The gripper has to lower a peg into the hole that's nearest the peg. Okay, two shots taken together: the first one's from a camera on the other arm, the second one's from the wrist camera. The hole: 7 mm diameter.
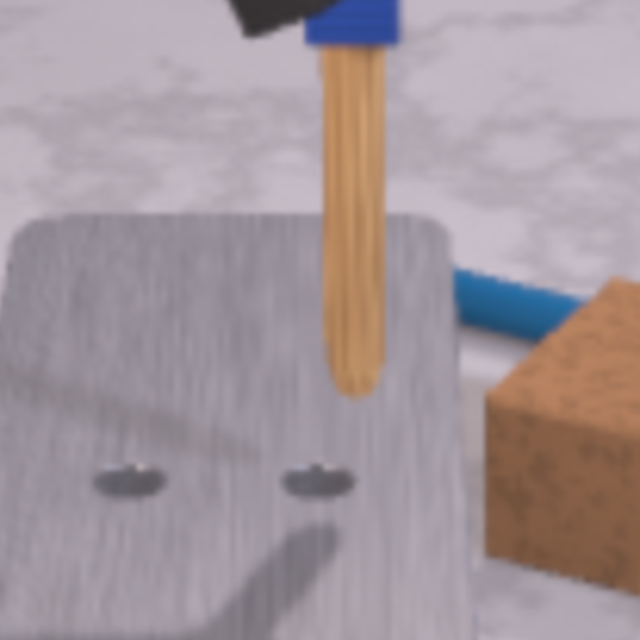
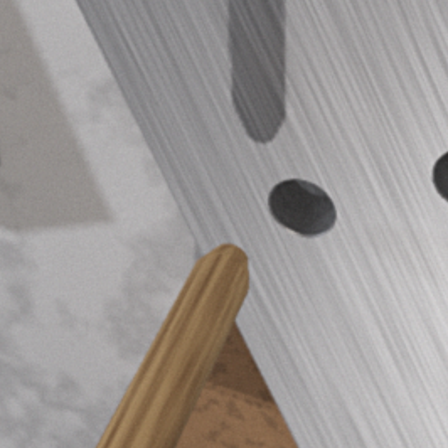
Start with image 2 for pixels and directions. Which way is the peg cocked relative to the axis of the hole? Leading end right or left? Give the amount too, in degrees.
1° left
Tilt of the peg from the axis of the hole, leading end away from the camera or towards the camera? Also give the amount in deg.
1° towards
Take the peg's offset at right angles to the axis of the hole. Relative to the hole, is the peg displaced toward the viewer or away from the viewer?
Away from the viewer
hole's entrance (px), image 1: (317, 480)
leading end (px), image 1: (355, 389)
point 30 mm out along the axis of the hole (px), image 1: (314, 193)
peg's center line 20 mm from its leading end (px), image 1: (354, 192)
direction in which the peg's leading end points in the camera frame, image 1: [0.05, 0.91, 0.40]
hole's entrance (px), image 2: (301, 208)
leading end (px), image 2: (231, 257)
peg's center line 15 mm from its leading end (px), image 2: (180, 359)
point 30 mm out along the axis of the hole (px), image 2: (207, 404)
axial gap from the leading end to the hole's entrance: 10.8 mm
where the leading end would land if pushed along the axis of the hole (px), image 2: (263, 198)
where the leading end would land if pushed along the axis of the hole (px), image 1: (356, 491)
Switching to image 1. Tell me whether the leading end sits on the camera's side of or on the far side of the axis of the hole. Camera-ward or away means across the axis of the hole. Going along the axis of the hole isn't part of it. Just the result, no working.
camera's side
